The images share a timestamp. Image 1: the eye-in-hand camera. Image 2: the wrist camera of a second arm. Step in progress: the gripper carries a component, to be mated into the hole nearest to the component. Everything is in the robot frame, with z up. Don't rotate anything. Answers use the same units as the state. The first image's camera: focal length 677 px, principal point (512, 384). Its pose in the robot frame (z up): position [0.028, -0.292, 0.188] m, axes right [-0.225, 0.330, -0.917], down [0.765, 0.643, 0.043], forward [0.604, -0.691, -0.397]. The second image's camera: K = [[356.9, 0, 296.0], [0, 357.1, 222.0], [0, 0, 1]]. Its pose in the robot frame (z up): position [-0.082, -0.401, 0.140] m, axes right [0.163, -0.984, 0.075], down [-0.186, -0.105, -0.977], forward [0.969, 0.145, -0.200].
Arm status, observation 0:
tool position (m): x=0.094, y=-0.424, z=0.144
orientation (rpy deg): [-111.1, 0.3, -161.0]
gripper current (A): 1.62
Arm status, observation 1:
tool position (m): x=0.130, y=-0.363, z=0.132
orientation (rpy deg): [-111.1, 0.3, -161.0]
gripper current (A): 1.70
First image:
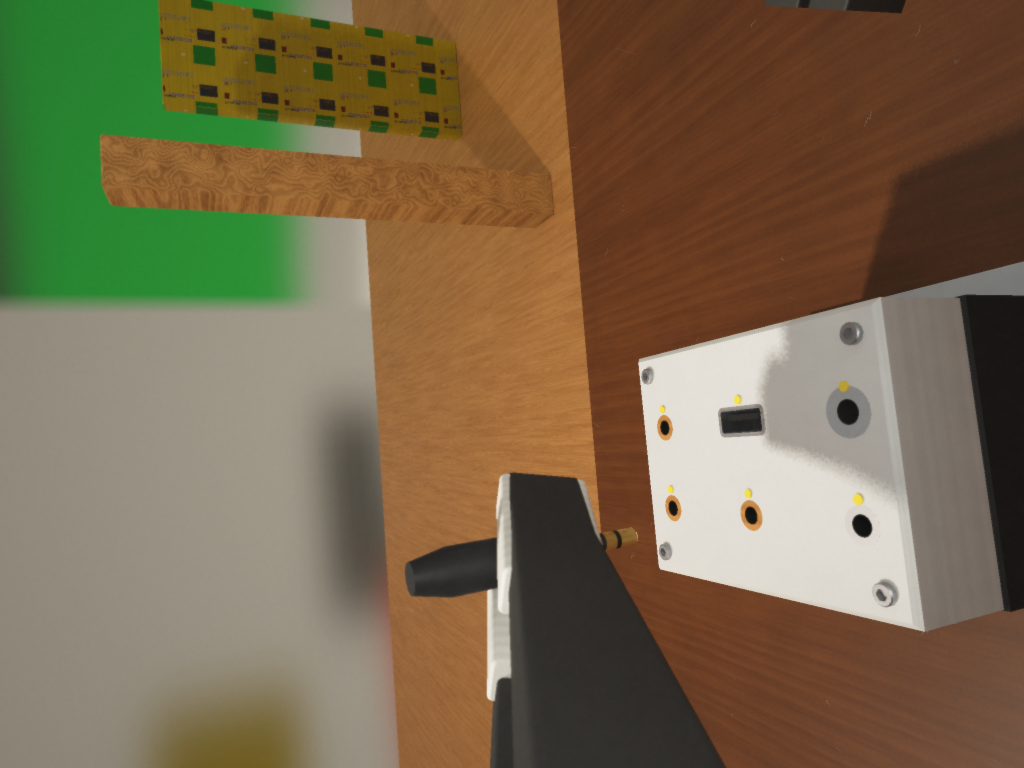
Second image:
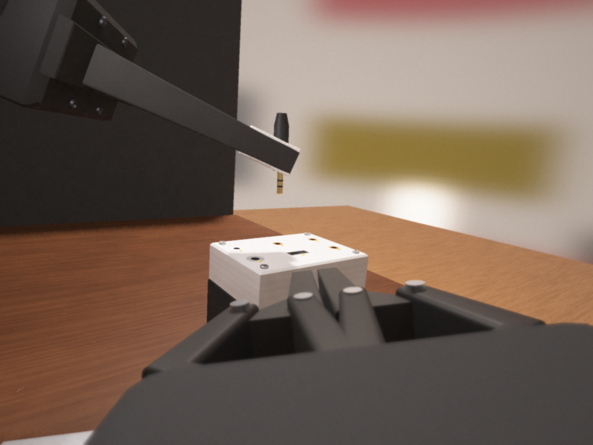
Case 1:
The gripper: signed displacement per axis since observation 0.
x=0.036, y=0.061, z=-0.012
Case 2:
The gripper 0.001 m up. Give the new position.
x=0.130, y=-0.363, z=0.133
